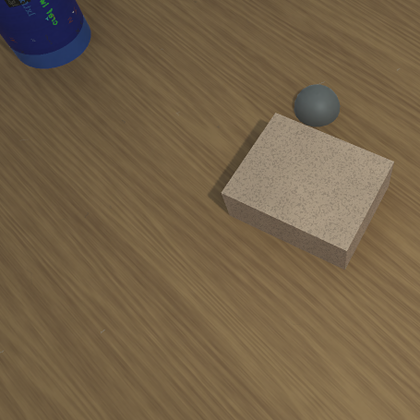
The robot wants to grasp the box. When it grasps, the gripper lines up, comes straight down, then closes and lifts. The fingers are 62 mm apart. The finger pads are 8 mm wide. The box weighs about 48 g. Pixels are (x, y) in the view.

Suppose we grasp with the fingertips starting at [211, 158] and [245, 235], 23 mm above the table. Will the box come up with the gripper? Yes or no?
No
